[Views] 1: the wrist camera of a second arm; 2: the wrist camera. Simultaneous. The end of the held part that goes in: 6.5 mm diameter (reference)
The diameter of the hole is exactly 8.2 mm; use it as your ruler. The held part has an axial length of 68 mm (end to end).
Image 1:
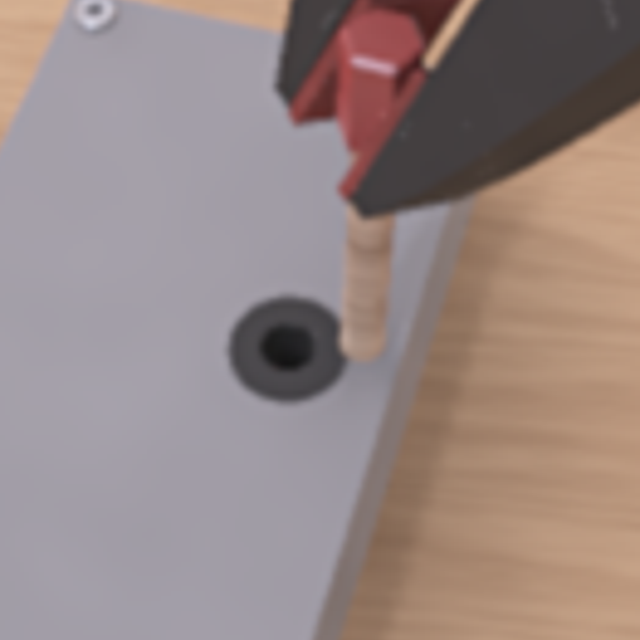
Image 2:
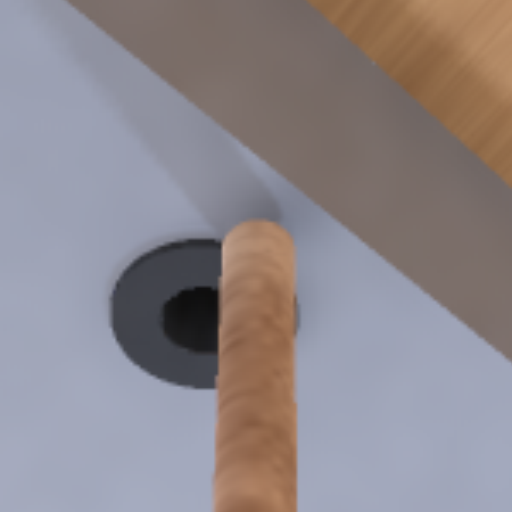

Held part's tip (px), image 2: (258, 250)
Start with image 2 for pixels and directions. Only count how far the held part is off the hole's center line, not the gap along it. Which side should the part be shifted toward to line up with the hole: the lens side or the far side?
the far side
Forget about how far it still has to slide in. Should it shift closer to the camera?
No
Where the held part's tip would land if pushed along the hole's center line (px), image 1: (362, 347)
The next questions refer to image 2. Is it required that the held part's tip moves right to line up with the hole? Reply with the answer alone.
No
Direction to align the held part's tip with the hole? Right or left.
Left
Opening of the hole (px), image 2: (204, 321)
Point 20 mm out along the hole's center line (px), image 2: (197, 479)
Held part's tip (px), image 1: (362, 342)
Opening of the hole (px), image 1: (288, 346)
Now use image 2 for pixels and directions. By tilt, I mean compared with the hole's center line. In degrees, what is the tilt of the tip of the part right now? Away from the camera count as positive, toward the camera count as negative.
+2°
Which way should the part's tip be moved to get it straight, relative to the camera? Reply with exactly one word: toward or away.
toward
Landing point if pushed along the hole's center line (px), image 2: (258, 240)
